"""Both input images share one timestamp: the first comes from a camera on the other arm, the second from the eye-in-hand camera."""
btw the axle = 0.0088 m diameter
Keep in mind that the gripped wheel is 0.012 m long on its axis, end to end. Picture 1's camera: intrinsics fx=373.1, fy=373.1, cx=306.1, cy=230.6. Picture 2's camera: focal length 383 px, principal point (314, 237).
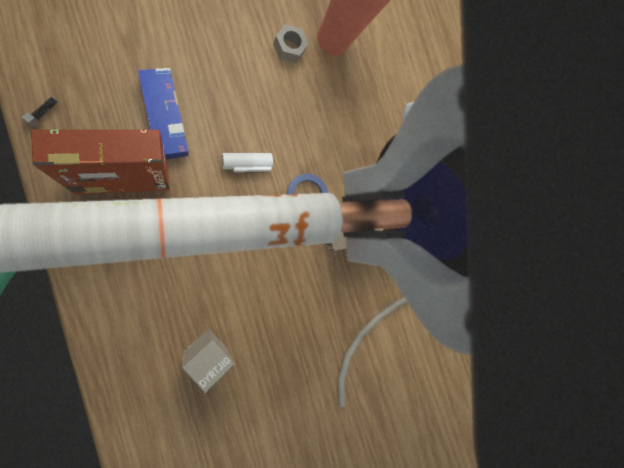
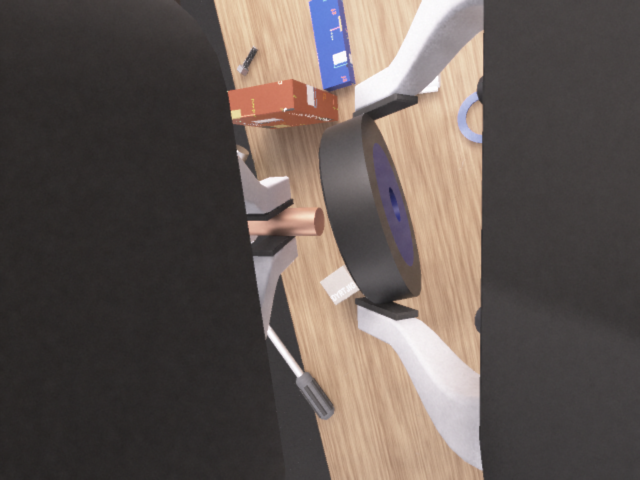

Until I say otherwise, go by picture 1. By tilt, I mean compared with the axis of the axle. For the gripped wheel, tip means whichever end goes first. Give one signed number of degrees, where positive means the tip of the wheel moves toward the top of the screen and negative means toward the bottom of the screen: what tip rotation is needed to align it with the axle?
14

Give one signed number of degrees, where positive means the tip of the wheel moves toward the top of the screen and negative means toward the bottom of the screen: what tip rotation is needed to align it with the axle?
14

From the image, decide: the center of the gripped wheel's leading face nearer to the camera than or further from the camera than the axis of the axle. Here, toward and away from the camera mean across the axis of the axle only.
further

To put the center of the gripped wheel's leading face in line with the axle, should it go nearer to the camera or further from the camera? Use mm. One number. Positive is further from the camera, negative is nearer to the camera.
-3.0

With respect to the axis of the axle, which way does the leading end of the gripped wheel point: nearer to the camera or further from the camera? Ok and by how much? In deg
nearer, 5°

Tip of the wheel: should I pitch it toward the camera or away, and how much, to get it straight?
Away, 5°
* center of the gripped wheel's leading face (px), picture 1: (424, 209)
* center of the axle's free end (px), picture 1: (402, 213)
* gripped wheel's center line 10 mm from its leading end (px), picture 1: (445, 200)
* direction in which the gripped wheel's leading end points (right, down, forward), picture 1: [-0.85, 0.32, -0.42]
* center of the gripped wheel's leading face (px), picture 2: (356, 215)
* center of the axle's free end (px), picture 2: (319, 221)
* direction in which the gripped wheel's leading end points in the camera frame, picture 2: [-0.89, 0.25, 0.37]
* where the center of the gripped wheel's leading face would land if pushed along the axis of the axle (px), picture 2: (322, 216)
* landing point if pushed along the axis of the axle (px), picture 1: (396, 210)
